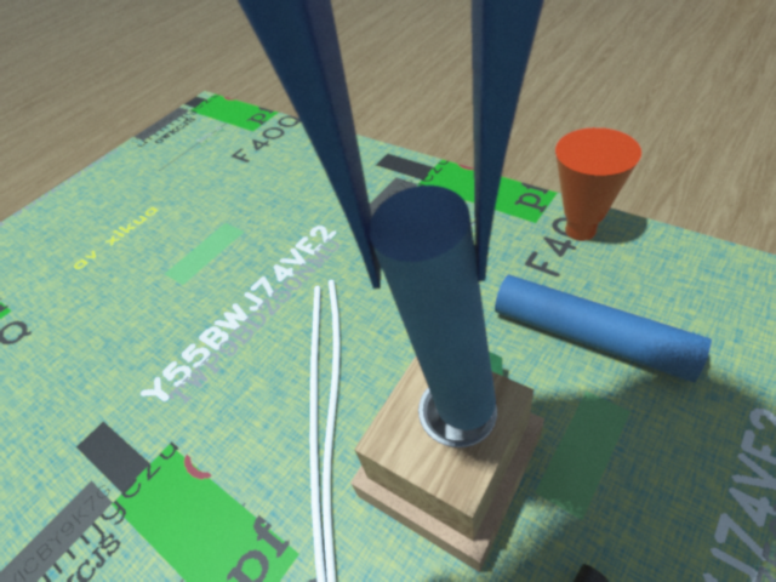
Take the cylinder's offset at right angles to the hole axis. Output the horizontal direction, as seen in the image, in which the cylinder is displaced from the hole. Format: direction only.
right

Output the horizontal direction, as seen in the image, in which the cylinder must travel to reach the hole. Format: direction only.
left

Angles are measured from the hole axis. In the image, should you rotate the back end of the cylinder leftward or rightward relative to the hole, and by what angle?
Rightward, 5°

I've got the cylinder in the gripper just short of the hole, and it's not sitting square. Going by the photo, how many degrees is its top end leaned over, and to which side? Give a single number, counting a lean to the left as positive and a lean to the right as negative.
5°

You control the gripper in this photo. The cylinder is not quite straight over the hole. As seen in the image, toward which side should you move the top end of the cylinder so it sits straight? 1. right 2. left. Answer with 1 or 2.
1

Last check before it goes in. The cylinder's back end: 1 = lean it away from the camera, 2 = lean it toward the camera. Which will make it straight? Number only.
1

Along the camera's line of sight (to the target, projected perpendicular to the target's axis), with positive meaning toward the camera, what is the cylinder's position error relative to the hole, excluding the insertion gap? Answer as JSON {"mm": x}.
{"mm": 1}

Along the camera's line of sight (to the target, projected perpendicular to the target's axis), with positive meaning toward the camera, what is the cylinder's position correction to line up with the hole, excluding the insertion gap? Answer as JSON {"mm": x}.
{"mm": -1}

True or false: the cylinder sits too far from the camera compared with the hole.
False
